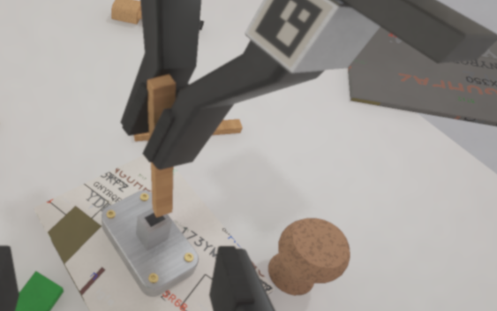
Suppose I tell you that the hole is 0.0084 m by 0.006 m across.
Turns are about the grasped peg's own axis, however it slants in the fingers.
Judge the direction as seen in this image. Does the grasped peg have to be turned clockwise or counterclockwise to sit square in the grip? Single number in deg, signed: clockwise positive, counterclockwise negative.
-13
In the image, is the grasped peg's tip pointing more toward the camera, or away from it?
away
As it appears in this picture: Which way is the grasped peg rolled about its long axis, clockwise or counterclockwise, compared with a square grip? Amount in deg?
clockwise, 13°
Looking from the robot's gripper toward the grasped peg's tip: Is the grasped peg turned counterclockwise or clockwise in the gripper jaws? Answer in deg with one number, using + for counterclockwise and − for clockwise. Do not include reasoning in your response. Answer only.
-13
